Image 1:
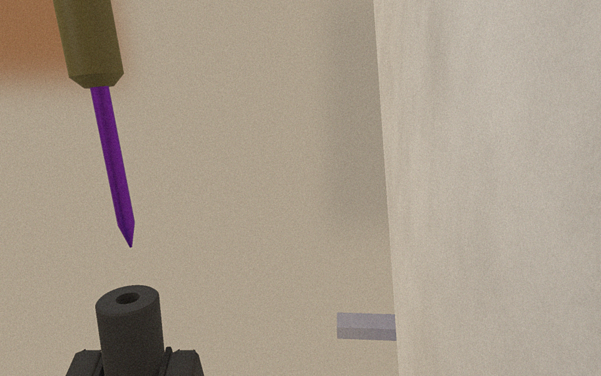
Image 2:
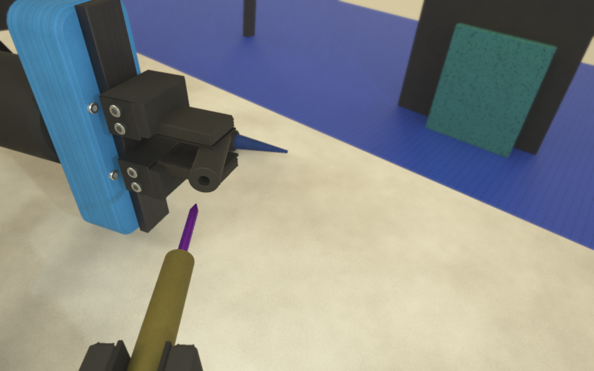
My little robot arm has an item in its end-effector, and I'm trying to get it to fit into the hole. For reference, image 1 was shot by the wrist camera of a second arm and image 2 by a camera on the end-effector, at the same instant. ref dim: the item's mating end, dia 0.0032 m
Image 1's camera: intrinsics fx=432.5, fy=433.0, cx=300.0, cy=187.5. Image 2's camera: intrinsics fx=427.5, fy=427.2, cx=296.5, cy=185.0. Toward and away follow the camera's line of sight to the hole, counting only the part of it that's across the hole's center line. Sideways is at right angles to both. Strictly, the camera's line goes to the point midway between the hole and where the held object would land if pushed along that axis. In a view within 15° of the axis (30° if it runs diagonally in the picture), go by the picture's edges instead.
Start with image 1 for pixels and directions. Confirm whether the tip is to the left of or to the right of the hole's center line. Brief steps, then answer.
Tip at (130, 247), hole at (127, 298)
Gap along the axis ≈ 11.5 mm
Pushed straight in, it lands at (136, 300)
Its miss has a component of 8.8 px right
Scale that way ≈ 5.42 px/mm
Offset = 8.8 / 5.42 = 1.6 mm
=> right
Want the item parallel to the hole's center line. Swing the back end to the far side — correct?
no
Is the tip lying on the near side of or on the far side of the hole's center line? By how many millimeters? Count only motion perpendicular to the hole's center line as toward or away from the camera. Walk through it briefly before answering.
Image 1: tip at (130, 247), hole at (127, 298)
Image 2: tip at (196, 203), hole at (203, 180)
Let g be the gap along the axis, d the offset away from image 1's camera, and s the offset to the right in image 1
s ≈ 1.6 mm
In image 1 it looks 9.3 mm out along the axis: 0.89 g + 0.46 d = 9.3
In image 2 it looks 8.9 mm out along the axis: 0.61 g - 0.56 d + 0.57 s = 8.9
Solving: g = 11.4 mm, d = -1.8 mm
=> 1.8 mm to the near side
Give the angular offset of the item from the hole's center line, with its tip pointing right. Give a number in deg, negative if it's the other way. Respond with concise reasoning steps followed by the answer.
Tip at (130, 247)
30 mm back along its center line: (99, 87)
If it were straight, that would be at (113, 86)
The difference has a component of 13.8 px left
At about 6.2 px/mm, that's 13.8 / 6.2 = 2.2 mm
Its back end leans asin(2.2 / 30) = 4° that way, so its tip points right
=> +4
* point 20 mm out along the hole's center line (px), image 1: (116, 203)
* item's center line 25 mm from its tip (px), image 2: (183, 246)
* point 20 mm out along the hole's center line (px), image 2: (193, 214)
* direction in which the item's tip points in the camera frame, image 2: [-0.05, -0.50, 0.86]
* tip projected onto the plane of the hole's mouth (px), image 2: (201, 185)
